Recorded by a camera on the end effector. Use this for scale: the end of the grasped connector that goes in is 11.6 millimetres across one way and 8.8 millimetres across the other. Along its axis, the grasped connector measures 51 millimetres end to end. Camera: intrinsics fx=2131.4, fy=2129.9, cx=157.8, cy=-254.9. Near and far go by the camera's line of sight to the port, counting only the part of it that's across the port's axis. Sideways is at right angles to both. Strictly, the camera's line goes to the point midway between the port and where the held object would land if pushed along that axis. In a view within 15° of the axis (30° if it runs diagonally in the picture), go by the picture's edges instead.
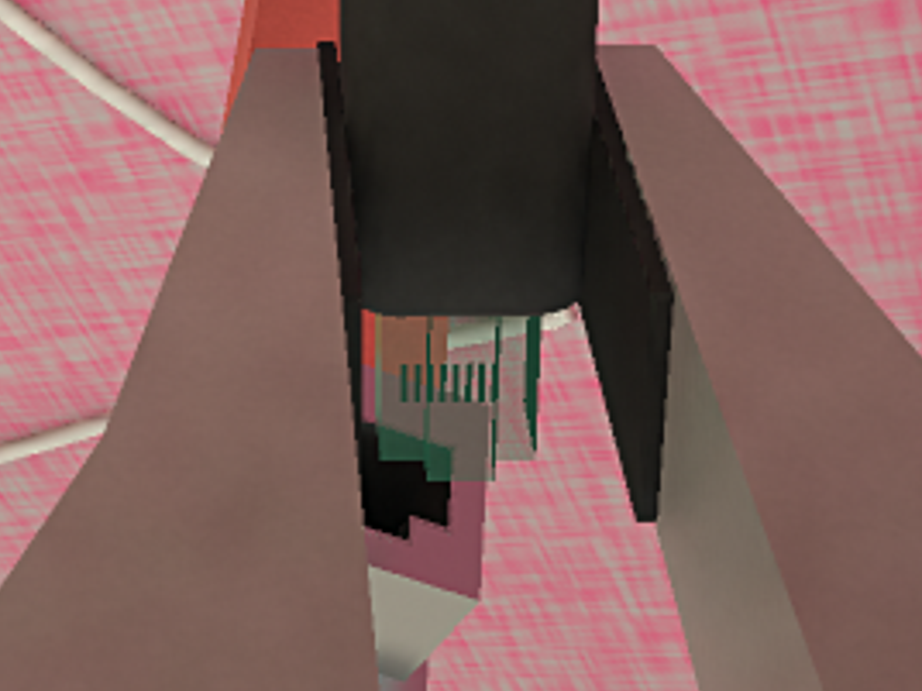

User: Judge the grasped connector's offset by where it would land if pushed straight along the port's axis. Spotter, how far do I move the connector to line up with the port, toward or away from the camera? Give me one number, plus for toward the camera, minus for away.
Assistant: -3.8 mm
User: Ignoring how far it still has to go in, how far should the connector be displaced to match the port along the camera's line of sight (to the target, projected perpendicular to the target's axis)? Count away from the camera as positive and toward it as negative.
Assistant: +3.8 mm
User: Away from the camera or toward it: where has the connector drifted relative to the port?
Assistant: Toward it
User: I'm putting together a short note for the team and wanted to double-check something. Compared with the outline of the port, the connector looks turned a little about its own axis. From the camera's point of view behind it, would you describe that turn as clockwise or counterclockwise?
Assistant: Counterclockwise
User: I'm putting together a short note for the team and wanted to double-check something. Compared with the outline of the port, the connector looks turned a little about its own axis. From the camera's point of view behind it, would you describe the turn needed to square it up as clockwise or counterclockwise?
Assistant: Clockwise
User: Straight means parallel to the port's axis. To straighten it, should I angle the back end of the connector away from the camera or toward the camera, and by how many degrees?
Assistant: Toward the camera, 7 degrees
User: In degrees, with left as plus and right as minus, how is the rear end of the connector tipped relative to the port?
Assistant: +28°
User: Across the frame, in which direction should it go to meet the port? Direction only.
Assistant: left
